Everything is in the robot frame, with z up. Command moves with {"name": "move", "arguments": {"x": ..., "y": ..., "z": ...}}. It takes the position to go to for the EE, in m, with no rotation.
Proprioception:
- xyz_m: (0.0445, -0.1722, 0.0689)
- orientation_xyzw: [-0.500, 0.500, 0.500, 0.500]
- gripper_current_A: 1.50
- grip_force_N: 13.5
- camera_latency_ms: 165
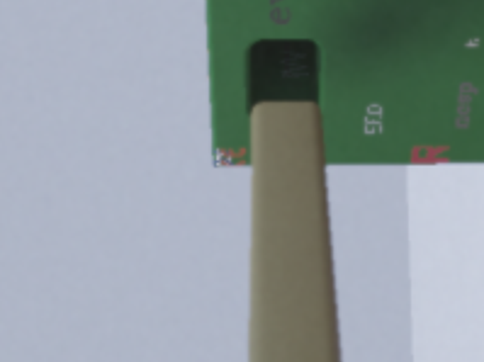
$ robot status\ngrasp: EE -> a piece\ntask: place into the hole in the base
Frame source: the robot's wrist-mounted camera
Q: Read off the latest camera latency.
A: 165 ms
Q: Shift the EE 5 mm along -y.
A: {"name": "move", "arguments": {"x": 0.0445, "y": -0.1772, "z": 0.0689}}
